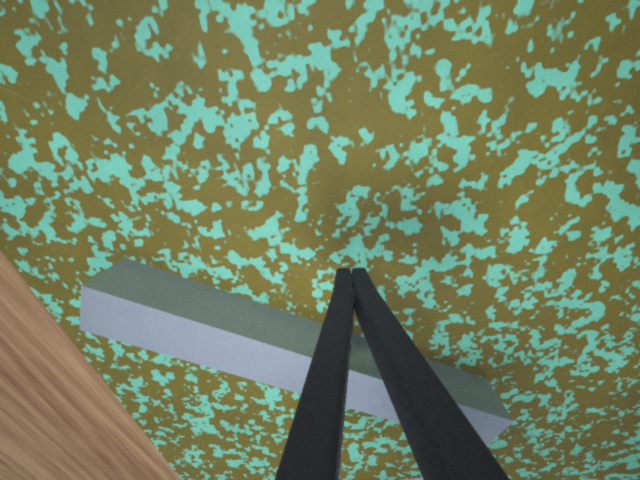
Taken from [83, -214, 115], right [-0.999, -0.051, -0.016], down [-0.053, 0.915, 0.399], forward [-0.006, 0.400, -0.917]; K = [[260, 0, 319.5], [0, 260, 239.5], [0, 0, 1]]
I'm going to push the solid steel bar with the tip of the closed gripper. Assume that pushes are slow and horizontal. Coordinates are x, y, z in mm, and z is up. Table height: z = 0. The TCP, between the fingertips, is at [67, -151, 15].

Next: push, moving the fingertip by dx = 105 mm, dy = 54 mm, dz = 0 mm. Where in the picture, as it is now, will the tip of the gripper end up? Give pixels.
[141, 357]

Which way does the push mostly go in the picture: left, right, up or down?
left

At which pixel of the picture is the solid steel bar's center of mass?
[315, 358]

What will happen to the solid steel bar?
It slides, and turns counterclockwise by about 20° (seen from above).

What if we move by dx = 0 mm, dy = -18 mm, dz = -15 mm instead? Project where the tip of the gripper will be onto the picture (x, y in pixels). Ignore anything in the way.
[351, 230]

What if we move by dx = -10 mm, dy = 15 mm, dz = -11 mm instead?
[365, 294]
